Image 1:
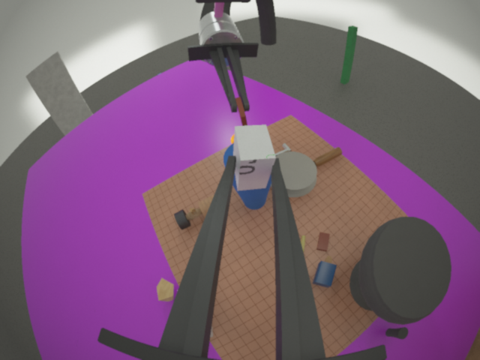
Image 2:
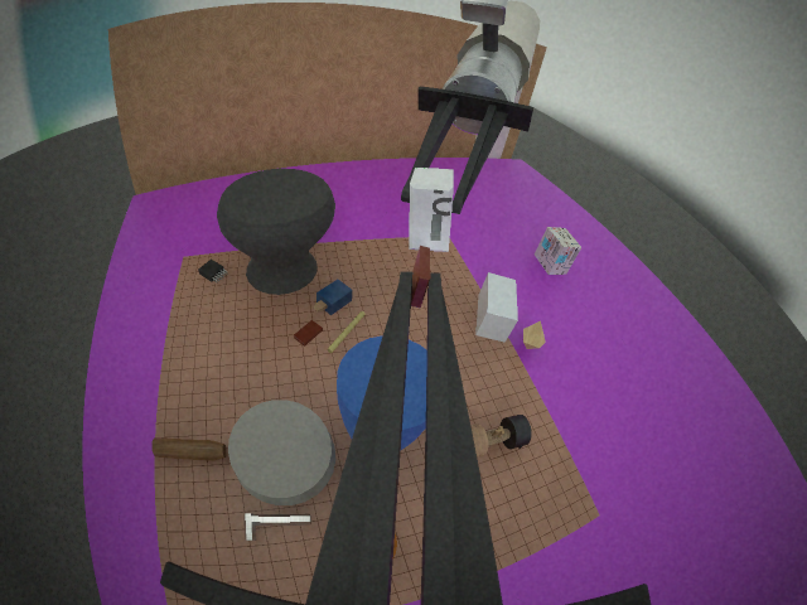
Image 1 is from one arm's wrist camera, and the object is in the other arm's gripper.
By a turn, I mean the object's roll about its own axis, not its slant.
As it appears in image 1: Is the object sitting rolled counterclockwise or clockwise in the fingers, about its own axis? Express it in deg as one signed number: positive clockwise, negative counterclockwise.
-12
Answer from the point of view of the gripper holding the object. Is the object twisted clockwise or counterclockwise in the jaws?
clockwise
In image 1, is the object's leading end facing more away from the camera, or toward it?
toward
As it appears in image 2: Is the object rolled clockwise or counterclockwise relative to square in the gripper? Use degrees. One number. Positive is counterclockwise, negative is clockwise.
-12
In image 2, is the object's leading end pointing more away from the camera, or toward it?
away
